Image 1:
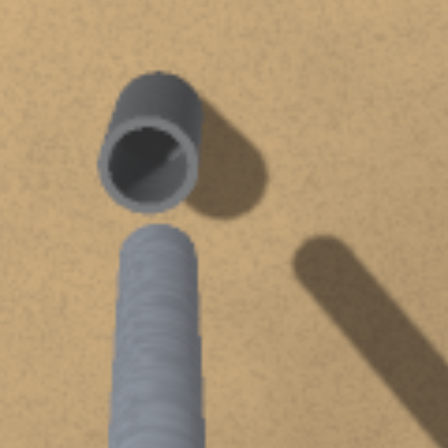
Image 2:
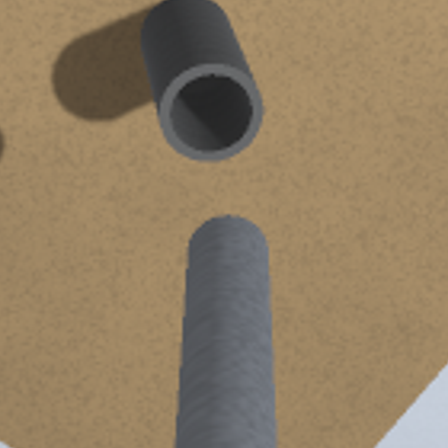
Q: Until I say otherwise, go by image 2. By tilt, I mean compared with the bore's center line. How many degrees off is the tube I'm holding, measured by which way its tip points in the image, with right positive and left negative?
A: 7°
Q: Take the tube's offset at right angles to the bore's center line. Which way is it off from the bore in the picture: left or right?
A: Left
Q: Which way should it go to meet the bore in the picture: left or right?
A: Right
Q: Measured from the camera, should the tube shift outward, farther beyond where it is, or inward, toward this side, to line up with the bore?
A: Inward
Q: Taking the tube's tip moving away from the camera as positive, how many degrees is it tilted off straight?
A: 3°
